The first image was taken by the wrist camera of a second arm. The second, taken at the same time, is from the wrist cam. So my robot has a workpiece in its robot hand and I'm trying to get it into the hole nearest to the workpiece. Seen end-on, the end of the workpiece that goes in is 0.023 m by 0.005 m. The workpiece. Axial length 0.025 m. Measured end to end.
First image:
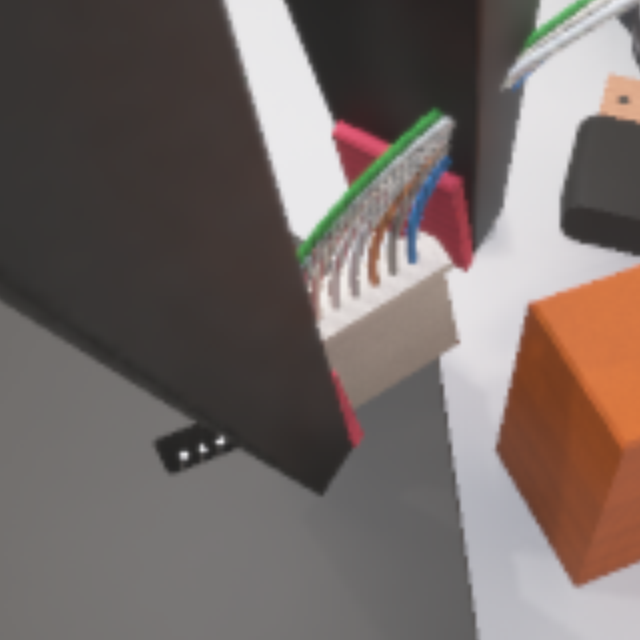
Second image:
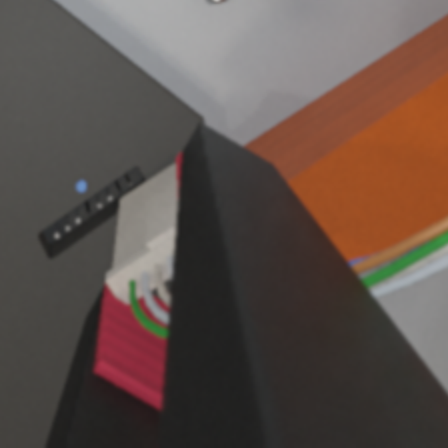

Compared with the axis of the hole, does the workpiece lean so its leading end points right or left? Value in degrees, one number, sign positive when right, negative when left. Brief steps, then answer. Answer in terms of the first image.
Leading end at [374, 375]
20 mm back along its center line: [352, 316]
If it were straight, that would be at [383, 278]
The difference has a component of 30.2 px left
At about 8.64 px/mm, that's 30.2 / 8.64 = 3.5 mm
Its rear end leans asin(3.5 / 20) = 10° that way, so its leading end points right
=> 10
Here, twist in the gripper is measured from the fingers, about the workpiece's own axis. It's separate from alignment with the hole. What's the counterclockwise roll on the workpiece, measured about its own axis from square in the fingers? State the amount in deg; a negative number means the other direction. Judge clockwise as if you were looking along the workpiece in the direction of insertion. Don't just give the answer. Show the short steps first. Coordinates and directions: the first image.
Across its leading end, its midline runs from [297, 423] to [450, 328]
Square in the fingers, that would run from [326, 451] to [420, 302]
So it's rolled about 27° clockwise
=> -27
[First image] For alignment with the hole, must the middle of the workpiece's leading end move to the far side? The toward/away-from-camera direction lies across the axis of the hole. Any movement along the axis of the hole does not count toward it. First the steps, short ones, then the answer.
The first image: leading end at [374, 375], hole at [247, 423]
The second image: leading end at [172, 178], hole at [94, 211]
Let g be the gap along the axis, d the offset away from the first image's camera, and s the offset to the right in the first image
s ≈ 16.0 mm
In the first image it looks 5.5 mm out along the axis: 0.54 g + 0.84 d - 0.07 s = 5.5
In the second image it looks -0.6 mm out along the axis: 0.25 g - 0.94 d + 0.22 s = -0.6
Solving: g = 3.8 mm, d = 5.4 mm
=> no
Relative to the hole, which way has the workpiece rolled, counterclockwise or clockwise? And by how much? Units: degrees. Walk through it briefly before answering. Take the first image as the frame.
Across its leading end, its midline runs from [297, 423] to [450, 328]
Matched to the hole, that would run from [295, 419] to [453, 332]
So it's rolled about 3° counterclockwise
=> counterclockwise, 3°
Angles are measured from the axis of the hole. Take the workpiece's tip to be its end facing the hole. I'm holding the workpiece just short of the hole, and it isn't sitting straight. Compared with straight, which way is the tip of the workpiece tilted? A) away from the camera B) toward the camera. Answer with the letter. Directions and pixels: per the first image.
A
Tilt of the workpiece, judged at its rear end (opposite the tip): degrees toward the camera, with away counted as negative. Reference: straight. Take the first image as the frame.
15°
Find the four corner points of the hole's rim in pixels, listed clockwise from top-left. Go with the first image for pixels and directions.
[151, 440], [320, 374], [340, 407], [169, 476]
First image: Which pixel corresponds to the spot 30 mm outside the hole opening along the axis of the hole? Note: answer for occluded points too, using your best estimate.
[241, 277]
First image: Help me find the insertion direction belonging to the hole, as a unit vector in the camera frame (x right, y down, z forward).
[-0.02, 0.61, 0.79]
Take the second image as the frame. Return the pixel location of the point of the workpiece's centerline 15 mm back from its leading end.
[174, 219]
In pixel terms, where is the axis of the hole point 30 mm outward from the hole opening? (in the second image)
[107, 263]
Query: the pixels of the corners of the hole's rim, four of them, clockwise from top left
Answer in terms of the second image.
[36, 234], [137, 164], [151, 189], [49, 261]
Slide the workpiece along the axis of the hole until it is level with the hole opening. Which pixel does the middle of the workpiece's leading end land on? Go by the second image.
[169, 174]
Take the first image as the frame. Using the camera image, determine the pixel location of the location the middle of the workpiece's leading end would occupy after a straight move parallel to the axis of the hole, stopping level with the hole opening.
[372, 392]
